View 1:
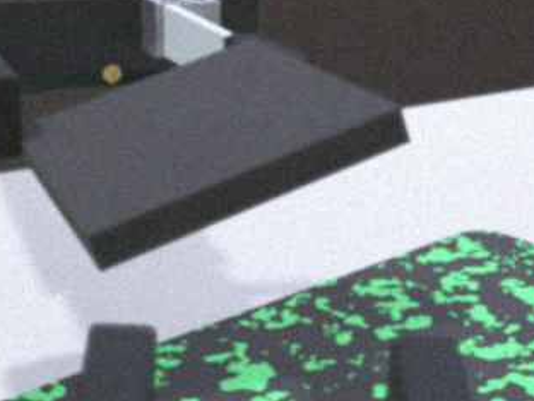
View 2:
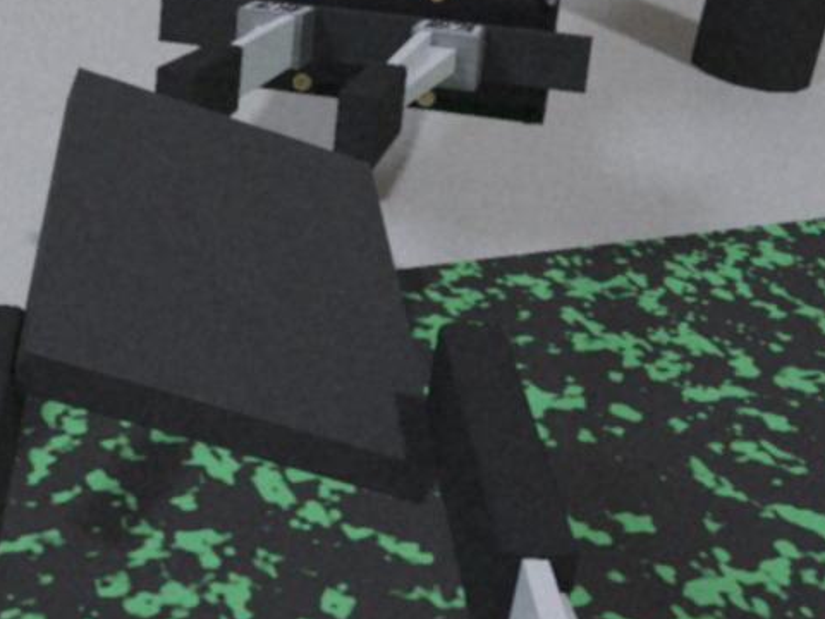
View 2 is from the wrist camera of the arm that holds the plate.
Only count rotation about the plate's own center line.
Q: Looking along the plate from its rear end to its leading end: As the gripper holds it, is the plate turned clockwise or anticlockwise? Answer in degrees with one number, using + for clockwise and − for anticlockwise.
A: 18
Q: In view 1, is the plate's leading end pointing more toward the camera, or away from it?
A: toward
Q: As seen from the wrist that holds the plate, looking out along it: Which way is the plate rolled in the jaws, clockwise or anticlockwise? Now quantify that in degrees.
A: clockwise, 18 degrees
